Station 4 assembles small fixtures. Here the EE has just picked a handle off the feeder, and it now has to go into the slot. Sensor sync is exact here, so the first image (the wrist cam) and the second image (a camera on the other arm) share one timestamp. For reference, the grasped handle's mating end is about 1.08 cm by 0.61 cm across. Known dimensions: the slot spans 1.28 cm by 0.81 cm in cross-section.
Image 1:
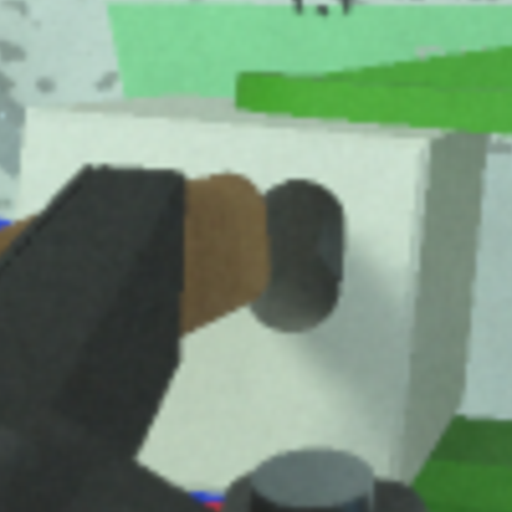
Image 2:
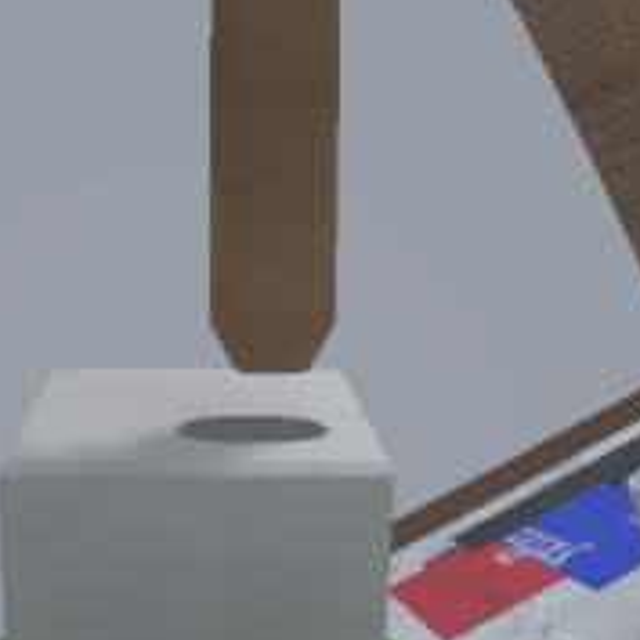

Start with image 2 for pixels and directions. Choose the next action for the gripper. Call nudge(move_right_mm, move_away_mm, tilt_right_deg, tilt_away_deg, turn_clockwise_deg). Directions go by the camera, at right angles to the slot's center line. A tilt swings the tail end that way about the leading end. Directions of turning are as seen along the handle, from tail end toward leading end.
nudge(-1.6, -3.7, 0, -2, 10)
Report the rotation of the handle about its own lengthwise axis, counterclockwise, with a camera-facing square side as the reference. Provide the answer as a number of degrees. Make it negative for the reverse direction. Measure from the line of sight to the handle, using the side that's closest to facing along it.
14
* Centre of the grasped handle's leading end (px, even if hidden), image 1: x=242, y=236
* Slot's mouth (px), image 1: x=295, y=256
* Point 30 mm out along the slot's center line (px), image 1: x=209, y=301
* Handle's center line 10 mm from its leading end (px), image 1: x=208, y=247
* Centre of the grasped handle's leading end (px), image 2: x=272, y=369
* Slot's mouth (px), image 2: x=252, y=428
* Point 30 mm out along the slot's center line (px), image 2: x=255, y=63
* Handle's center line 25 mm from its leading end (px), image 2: x=275, y=74
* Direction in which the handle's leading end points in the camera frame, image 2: [0.00, 0.96, 0.28]
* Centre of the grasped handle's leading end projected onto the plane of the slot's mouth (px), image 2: x=271, y=417
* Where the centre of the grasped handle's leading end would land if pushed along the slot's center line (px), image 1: x=253, y=231
